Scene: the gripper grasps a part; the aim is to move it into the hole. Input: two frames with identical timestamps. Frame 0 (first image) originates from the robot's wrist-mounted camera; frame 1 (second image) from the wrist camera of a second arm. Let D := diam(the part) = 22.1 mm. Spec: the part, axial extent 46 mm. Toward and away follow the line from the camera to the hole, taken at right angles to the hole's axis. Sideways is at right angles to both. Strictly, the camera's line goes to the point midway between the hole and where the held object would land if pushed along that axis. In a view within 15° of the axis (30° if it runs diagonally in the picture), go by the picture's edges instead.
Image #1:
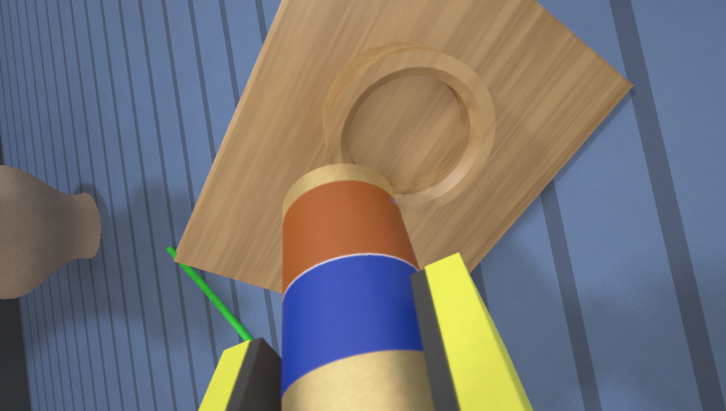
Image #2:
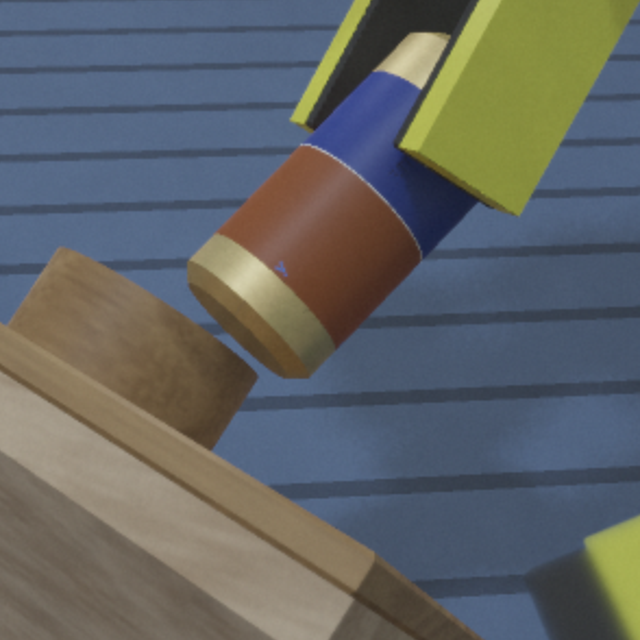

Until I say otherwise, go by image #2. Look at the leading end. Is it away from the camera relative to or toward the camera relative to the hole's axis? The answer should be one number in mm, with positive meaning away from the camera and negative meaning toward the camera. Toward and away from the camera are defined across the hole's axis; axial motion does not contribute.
-15.6
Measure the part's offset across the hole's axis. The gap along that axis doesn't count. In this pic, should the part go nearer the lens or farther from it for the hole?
Farther
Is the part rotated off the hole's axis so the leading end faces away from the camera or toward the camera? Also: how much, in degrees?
0.0 deg
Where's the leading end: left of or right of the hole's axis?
right
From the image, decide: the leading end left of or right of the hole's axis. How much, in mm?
right, 10.4 mm
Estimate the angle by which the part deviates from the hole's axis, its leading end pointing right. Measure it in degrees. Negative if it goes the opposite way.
-11.1
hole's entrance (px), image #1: [413, 143]
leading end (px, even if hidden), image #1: [339, 202]
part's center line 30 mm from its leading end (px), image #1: [361, 342]
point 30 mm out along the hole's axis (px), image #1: [476, 229]
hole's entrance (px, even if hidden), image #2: [158, 313]
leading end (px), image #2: [237, 331]
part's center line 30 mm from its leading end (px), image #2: [393, 169]
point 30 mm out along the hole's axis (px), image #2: [271, 140]
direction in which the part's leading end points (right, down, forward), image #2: [-0.69, 0.72, -0.06]
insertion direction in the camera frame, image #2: [-0.54, 0.84, -0.06]
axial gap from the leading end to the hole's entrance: 2.2 mm
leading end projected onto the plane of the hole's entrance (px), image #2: [228, 344]
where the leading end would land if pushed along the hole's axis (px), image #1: [338, 197]
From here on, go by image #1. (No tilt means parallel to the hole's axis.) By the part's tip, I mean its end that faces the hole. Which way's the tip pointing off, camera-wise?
Toward the camera.
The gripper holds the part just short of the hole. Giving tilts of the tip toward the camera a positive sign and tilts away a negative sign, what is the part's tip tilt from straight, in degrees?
+10.5°
